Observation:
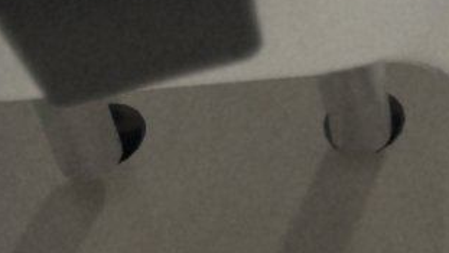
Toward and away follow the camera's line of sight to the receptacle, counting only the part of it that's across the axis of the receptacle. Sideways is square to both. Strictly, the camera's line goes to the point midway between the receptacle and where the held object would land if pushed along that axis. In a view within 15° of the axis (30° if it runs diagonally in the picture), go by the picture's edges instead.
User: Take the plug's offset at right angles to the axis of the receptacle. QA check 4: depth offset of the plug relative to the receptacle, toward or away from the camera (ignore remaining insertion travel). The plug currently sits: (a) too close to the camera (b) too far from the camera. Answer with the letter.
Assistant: a
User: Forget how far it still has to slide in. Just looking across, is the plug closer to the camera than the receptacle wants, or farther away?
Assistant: closer
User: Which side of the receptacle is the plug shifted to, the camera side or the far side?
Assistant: The camera side, 2.1 mm.
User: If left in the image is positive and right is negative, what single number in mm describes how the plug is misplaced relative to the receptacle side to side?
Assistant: +0.8 mm
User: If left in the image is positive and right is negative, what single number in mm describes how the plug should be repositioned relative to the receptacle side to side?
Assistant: -0.8 mm
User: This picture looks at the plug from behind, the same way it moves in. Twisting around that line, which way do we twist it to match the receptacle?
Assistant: Clockwise.
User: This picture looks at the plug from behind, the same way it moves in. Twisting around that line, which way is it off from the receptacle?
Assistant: Counterclockwise.
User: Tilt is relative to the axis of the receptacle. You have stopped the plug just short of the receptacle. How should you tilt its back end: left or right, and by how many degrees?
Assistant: Left, 2°
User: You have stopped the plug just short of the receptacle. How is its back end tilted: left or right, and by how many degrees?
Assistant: Right, 2°
